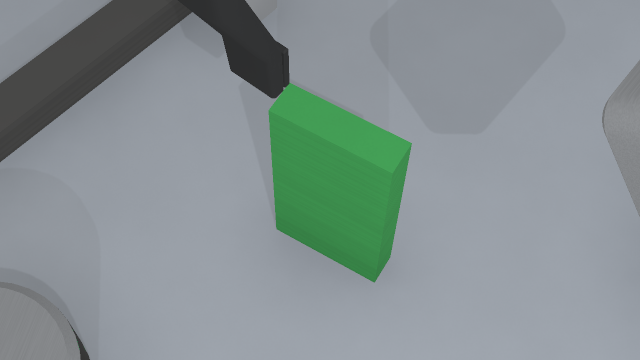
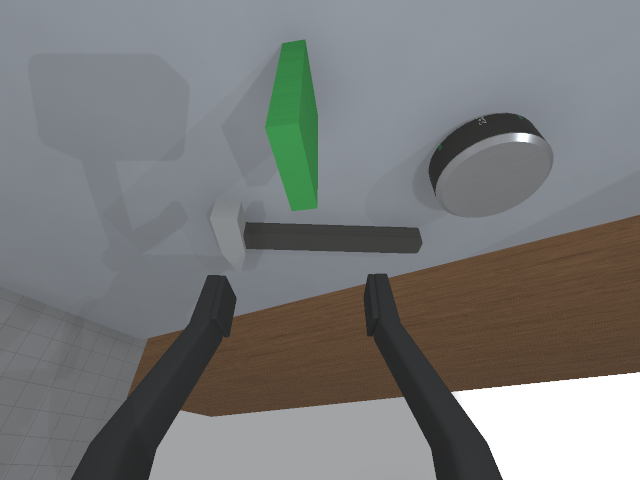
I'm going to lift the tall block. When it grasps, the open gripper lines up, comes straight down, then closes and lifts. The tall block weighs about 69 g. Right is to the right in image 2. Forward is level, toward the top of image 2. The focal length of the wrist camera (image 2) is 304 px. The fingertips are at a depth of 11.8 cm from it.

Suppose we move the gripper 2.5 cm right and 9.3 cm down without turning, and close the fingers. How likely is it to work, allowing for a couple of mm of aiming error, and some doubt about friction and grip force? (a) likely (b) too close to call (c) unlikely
c

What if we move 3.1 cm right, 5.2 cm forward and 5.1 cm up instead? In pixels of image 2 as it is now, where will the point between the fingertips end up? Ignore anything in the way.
(473, 407)

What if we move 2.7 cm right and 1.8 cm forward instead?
(374, 259)

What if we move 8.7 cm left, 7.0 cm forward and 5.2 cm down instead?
(18, 32)

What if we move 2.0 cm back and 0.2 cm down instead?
(302, 304)

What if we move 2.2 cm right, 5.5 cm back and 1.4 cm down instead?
(343, 313)

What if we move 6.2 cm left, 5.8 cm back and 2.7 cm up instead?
(174, 396)
